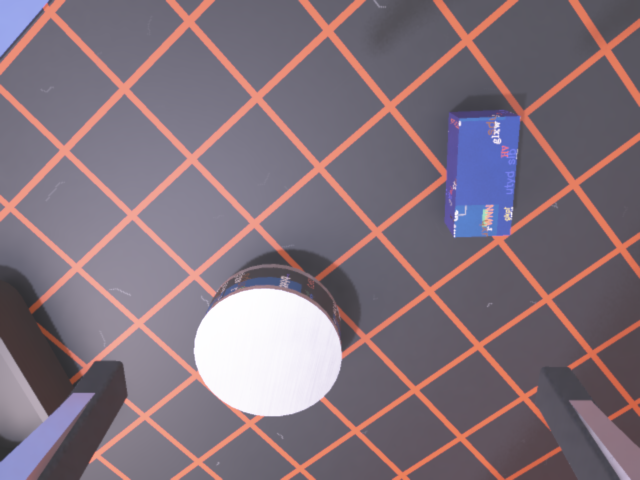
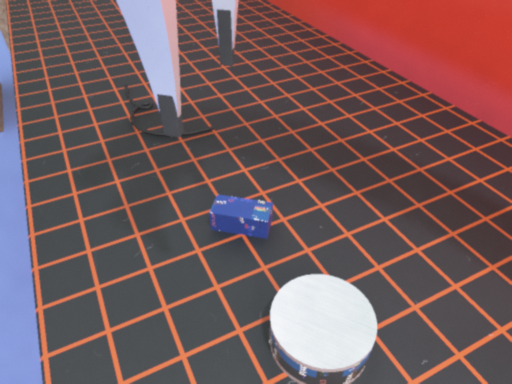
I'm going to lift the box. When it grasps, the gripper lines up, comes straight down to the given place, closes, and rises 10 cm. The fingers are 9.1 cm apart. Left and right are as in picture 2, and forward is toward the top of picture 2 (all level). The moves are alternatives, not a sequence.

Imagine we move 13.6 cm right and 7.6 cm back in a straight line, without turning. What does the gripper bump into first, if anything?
Nothing

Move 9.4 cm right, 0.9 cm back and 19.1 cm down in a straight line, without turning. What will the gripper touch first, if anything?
The can

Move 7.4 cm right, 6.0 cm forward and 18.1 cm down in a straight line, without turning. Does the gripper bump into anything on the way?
No

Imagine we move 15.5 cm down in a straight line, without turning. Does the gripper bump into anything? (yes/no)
no

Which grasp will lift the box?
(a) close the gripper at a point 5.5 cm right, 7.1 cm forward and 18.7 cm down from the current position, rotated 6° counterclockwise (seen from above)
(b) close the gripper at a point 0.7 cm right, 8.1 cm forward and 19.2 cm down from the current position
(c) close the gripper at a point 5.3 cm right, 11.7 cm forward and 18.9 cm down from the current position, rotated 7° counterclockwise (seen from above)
(b)
